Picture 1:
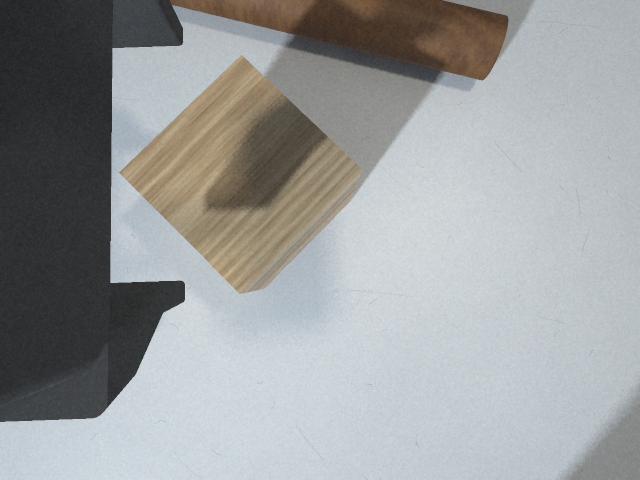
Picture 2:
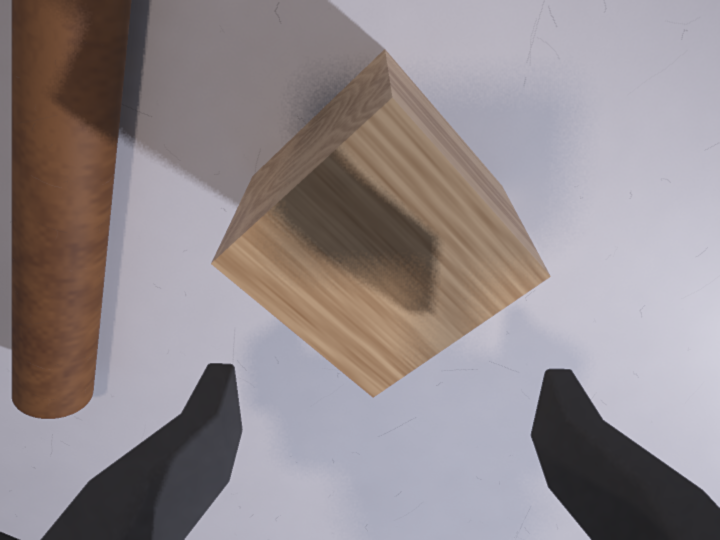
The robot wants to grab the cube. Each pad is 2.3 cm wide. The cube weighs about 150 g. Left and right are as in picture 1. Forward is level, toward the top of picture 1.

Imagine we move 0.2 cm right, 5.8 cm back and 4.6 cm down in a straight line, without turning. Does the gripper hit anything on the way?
Yes
